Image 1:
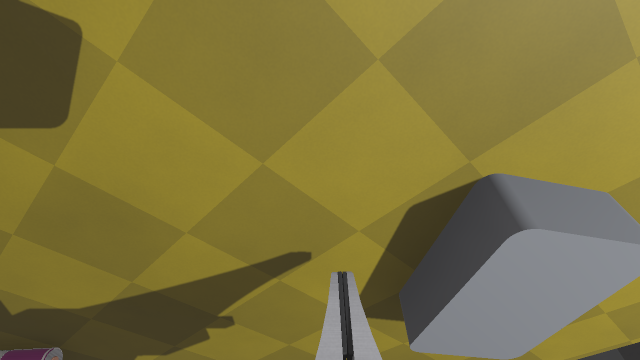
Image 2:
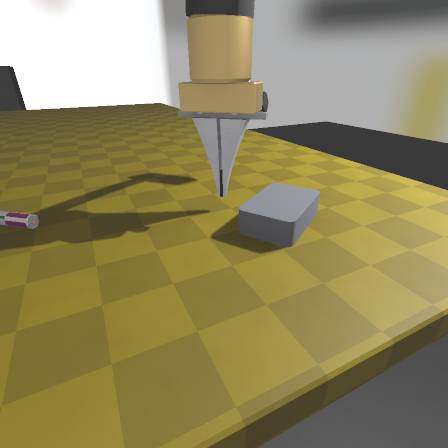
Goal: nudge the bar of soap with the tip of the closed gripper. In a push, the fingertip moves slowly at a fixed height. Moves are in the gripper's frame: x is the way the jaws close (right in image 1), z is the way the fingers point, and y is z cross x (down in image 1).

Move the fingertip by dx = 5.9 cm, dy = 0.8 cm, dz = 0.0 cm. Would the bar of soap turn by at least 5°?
No

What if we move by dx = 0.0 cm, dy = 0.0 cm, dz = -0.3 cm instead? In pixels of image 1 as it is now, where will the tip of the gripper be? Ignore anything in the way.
[342, 283]
